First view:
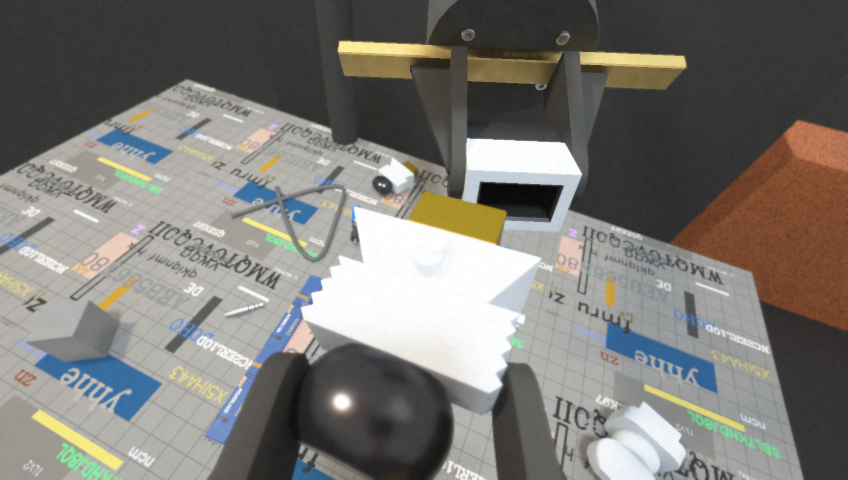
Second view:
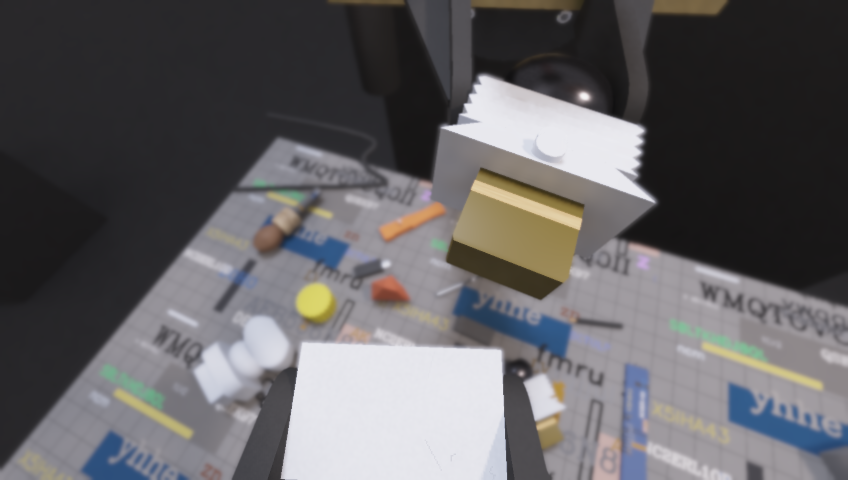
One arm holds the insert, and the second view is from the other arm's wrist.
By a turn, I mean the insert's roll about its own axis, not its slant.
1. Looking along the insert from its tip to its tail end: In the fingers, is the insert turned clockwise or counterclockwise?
Clockwise
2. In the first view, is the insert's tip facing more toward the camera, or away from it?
Away
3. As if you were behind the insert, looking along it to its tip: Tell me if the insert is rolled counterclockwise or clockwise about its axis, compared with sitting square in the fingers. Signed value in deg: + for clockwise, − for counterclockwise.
-3
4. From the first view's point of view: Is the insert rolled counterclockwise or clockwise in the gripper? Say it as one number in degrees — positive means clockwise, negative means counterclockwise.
-3
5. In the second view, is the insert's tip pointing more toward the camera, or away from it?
Toward
